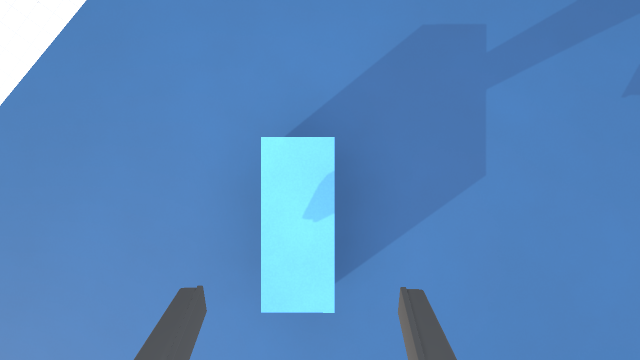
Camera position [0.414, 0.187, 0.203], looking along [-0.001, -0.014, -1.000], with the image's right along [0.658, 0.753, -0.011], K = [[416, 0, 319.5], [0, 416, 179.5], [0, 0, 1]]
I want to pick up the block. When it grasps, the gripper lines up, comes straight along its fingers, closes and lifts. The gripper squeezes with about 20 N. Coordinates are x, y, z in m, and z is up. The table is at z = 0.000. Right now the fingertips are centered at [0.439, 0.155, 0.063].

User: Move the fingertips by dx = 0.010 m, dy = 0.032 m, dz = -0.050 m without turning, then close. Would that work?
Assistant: No
